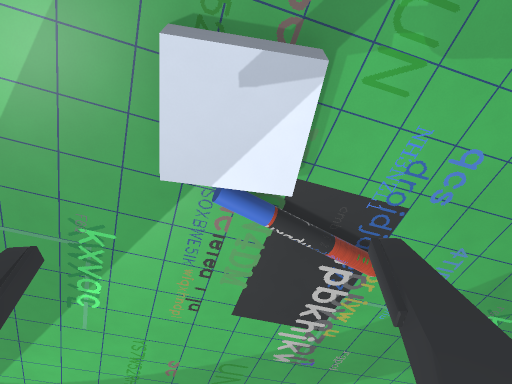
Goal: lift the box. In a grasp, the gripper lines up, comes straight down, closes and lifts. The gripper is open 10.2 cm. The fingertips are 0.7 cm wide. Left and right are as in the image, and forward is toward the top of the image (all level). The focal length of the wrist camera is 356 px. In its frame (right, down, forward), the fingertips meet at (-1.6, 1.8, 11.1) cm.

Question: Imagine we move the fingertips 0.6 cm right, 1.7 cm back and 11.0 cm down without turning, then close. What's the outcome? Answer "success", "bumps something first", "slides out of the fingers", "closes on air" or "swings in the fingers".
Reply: success

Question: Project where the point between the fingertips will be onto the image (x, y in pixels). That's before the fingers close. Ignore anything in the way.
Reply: (237, 133)

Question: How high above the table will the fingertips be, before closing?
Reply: 0.9 cm
